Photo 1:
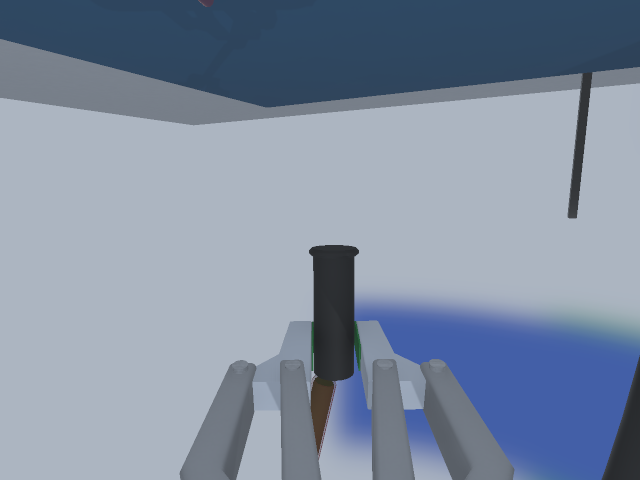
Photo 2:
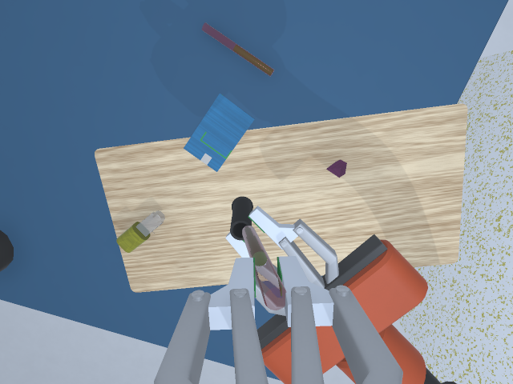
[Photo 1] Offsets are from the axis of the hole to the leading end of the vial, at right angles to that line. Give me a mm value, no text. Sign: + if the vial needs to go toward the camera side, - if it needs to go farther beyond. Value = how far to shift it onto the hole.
-3.8

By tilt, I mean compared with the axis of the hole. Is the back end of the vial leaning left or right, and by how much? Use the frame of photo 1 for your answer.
Left, 12°

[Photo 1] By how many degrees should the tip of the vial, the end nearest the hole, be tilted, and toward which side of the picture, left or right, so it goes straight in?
12° to the left

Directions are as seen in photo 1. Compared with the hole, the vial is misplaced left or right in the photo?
Left
